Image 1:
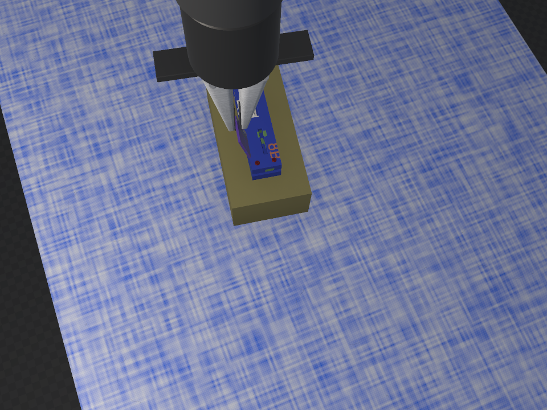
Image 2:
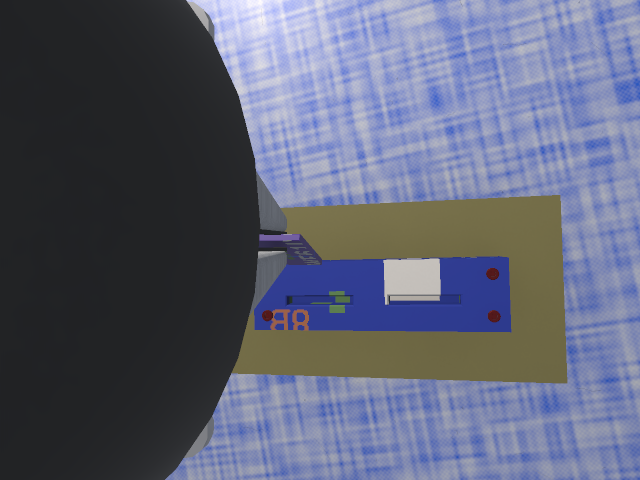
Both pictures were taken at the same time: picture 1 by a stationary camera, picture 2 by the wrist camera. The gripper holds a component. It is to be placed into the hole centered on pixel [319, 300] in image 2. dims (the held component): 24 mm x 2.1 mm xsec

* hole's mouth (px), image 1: [263, 140]
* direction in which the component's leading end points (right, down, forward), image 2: [0.20, 0.26, 0.94]
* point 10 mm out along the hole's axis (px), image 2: [313, 304]
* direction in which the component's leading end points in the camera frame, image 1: [0.22, 0.33, 0.92]
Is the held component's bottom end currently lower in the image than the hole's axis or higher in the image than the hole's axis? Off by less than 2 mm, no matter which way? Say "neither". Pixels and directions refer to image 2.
higher
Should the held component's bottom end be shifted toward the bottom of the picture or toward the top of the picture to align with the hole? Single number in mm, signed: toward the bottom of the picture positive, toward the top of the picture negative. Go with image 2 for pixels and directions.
+15
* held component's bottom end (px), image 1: [247, 145]
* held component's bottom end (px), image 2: [288, 261]
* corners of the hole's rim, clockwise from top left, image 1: [258, 128], [261, 127], [267, 153], [264, 153]
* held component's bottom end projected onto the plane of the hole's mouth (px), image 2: [297, 260]
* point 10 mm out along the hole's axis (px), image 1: [263, 135]
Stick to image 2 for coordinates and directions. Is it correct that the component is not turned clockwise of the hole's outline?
No
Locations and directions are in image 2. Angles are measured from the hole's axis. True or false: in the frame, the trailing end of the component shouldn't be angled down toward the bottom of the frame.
False
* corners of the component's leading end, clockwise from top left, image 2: [256, 258], [322, 259], [321, 265], [255, 264]
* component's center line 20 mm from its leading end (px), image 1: [241, 135]
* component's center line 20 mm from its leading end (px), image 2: [271, 247]
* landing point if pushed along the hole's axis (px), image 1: [247, 152]
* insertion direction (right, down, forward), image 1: [-0.03, 0.38, 0.93]
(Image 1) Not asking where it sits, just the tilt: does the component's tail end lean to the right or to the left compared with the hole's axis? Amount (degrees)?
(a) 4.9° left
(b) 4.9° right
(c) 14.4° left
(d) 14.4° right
c
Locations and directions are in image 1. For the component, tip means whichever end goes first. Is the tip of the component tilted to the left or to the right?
The tip is tilted to the right.
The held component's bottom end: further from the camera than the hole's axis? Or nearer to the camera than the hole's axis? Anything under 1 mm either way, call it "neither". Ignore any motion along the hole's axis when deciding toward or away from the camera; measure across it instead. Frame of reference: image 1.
nearer
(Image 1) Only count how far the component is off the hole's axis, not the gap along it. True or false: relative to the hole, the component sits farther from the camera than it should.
False
